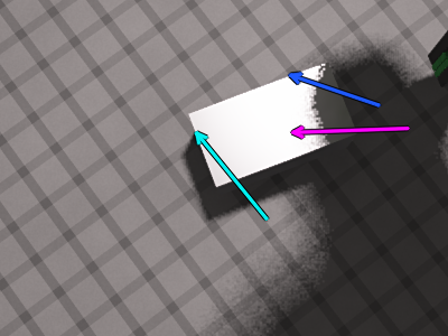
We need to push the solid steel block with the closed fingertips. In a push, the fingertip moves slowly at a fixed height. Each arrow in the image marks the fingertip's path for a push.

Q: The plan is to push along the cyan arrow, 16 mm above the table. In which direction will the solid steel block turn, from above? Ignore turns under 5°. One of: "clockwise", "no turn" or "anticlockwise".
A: clockwise
